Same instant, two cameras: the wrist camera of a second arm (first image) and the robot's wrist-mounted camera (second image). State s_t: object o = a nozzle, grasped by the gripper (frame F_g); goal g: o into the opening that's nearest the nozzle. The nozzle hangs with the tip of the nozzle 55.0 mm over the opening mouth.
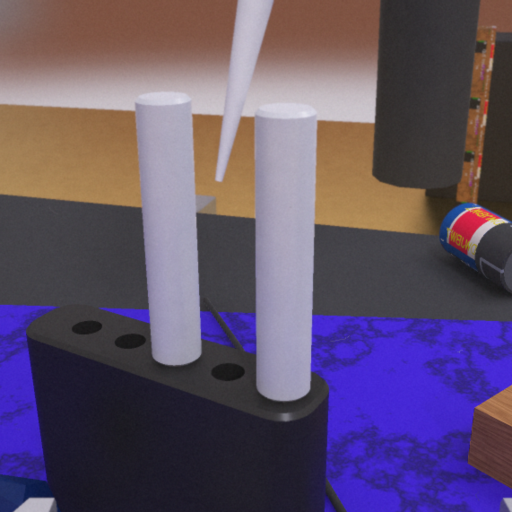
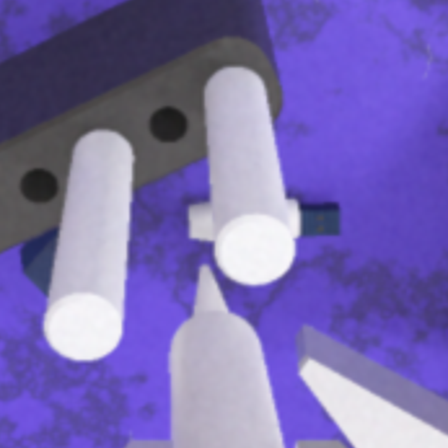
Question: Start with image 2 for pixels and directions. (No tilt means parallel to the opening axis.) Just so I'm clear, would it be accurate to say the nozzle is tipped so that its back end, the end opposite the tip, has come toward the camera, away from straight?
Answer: Yes

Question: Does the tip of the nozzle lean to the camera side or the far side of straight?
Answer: It leans to the far side, by 15°.

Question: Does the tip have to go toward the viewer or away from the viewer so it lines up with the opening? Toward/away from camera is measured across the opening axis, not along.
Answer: toward

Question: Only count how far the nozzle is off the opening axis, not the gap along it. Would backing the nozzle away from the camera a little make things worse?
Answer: Yes

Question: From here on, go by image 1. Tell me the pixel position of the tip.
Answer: [218, 180]

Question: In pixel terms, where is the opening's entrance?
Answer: [227, 371]

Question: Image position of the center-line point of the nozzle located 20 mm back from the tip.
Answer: [236, 91]

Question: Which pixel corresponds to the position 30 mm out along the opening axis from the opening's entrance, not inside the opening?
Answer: [225, 267]

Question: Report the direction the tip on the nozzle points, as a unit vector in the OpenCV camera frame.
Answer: [-0.21, 0.95, 0.25]

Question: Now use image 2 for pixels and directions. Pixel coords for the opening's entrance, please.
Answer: [168, 124]

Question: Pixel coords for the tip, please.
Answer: [205, 269]

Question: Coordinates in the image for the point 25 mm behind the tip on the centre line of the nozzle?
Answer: [210, 310]

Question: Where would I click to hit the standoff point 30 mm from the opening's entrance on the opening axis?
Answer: [168, 184]

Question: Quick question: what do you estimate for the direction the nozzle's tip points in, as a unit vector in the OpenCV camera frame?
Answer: [-0.01, -0.08, 1.00]

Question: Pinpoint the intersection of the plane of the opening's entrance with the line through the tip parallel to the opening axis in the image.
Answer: [198, 145]

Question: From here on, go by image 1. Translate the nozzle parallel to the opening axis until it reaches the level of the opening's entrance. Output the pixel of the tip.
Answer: [224, 389]
